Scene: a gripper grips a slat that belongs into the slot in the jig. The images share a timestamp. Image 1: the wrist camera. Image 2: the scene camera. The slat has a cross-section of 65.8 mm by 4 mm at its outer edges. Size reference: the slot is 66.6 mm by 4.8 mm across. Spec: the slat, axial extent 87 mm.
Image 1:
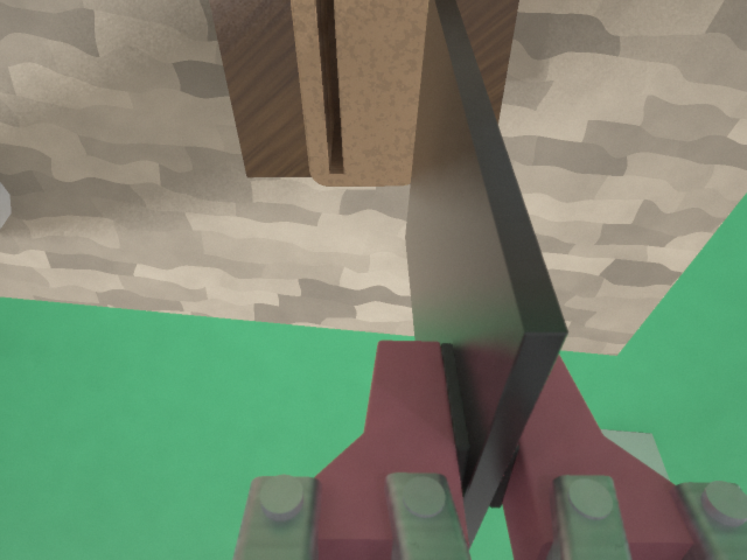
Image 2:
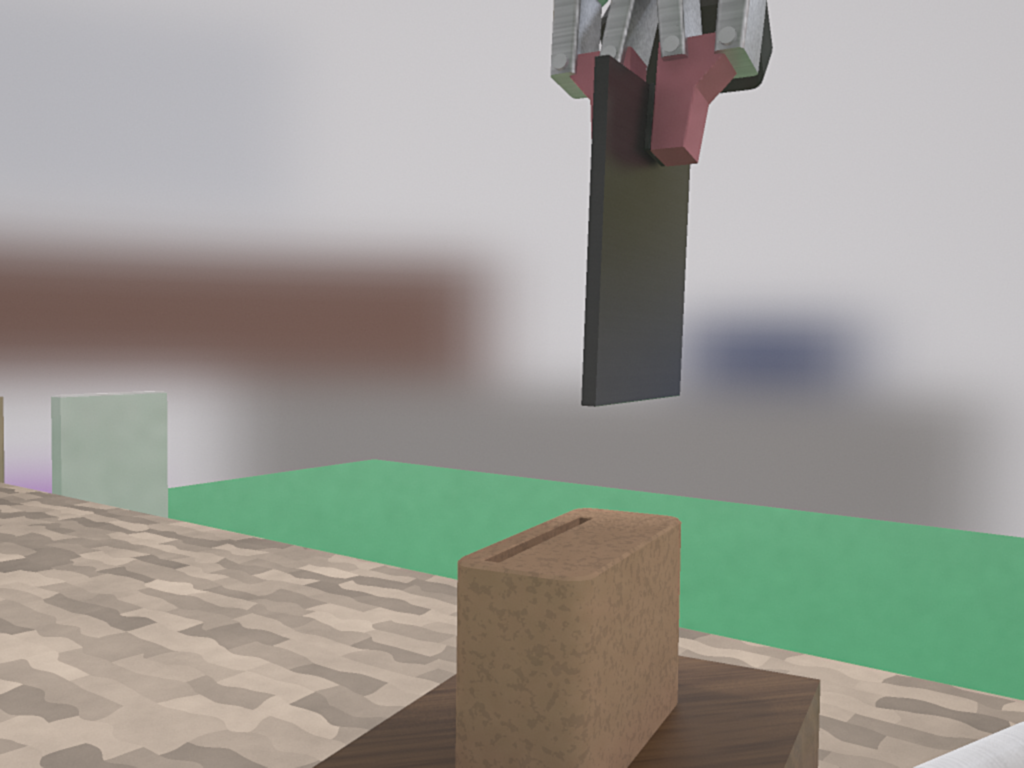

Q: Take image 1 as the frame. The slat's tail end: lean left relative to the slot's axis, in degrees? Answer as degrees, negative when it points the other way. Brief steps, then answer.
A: Leading end at (423, 133)
50 mm back along its center line: (448, 286)
If it were straight, that would be at (441, 287)
The difference has a component of 6.6 px right
At about 5.7 px/mm, that's 6.6 / 5.7 = 1.2 mm
Its tail end leans asin(1.2 / 50) = 1° that way, so its leading end points left
Answer: -1

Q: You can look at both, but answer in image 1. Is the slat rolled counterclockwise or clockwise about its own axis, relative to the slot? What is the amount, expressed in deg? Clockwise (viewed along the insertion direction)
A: clockwise, 3°

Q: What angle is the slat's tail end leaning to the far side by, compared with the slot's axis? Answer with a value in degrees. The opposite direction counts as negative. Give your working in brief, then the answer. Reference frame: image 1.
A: If it were straight, the slat would be seen about 32° from end-on
It's seen about 32° from end-on
Its tail end leans 32 - 32 = 0°
Answer: 0

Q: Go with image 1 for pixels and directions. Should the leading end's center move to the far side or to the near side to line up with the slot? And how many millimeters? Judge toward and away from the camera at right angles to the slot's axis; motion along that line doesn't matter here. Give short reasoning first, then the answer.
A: Image 1: leading end at (423, 133), slot at (330, 81)
Image 2: leading end at (635, 400), slot at (543, 536)
Let g be the gap along the axis, d the offset away from image 1's camera, and s the offset to the right in image 1
s ≈ 24.7 mm
In image 1 it looks 8.4 mm out along the axis: 0.46 g + 0.88 d - 0.14 s = 8.4
In image 2 it looks 38.5 mm out along the axis: 0.98 g - 0.19 d - 0.09 s = 38.5
Solving: g = 40.1 mm, d = -7.5 mm
Answer: far side, 7.5 mm
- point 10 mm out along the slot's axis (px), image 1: (328, 98)
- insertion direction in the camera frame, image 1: [0.00, -0.72, 0.69]
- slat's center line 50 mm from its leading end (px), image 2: (643, 222)
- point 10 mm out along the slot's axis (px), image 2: (544, 502)
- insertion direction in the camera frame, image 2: [-0.01, 1.00, 0.05]
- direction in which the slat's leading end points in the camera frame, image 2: [-0.03, 1.00, 0.05]
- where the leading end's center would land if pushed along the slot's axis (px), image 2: (633, 541)
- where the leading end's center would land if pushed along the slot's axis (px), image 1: (414, 57)

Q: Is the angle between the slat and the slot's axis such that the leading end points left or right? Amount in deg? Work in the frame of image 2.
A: left, 1°

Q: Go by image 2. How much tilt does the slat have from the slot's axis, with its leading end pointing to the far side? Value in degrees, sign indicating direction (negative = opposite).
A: 0

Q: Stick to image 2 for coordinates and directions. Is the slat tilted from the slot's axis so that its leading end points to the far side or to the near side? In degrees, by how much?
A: 0°
